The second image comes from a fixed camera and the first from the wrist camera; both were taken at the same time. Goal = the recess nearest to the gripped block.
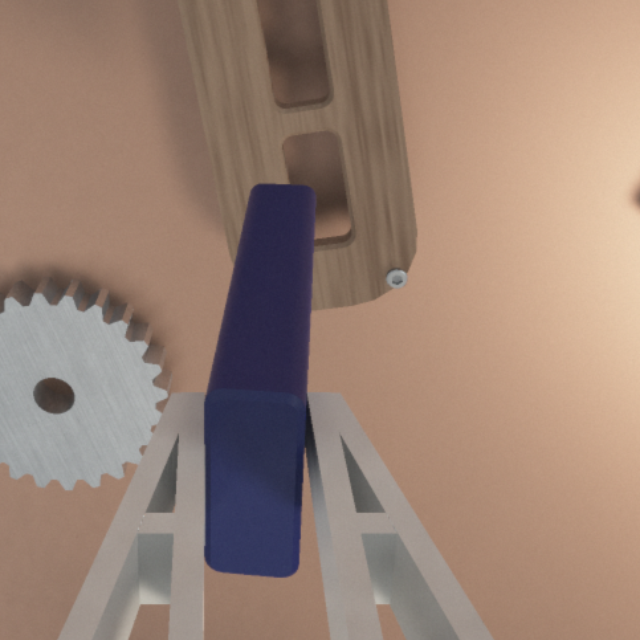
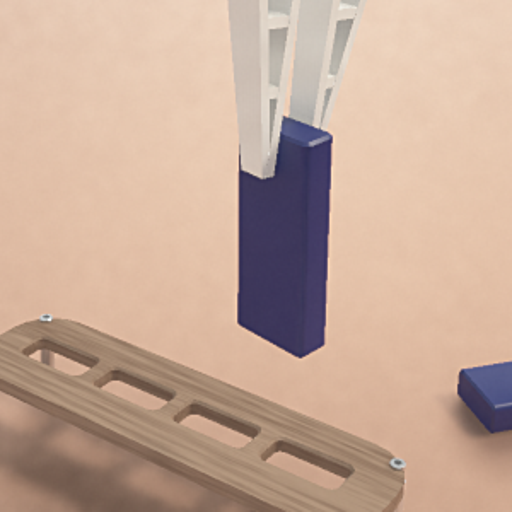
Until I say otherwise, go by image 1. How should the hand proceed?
Twist the gripped block 11 degrees counterclockwise, as seen from its back end. Move the gripped block 0.006 m right and 0.005 m away from the camera. Then guide it straight in.
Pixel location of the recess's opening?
[317, 191]
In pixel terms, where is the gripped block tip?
[281, 251]
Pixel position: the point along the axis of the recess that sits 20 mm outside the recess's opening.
[318, 231]
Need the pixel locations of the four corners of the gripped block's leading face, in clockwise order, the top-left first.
[255, 185], [311, 188], [306, 313], [252, 310]
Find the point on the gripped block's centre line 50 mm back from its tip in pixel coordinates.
[259, 433]
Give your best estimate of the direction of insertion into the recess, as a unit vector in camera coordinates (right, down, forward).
[0.09, -0.36, 0.93]
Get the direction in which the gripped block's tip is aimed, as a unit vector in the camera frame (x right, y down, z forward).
[0.12, -0.36, 0.93]
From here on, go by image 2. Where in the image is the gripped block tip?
[280, 335]
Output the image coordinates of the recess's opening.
[305, 461]
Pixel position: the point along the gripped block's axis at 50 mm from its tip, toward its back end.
[284, 163]
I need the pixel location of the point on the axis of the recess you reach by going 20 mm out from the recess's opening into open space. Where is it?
[308, 400]
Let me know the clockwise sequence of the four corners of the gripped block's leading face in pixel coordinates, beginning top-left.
[238, 324], [261, 312], [323, 345], [300, 359]
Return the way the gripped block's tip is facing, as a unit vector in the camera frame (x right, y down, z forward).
[-0.01, 0.93, 0.36]
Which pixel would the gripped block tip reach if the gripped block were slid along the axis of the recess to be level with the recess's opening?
[275, 463]
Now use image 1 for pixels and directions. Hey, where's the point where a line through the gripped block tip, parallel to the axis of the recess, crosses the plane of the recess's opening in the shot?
[286, 167]
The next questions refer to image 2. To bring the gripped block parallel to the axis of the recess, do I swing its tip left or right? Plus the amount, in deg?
Left, 1 degree
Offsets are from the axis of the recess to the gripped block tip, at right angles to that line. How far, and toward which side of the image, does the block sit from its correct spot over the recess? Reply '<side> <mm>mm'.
left 8mm
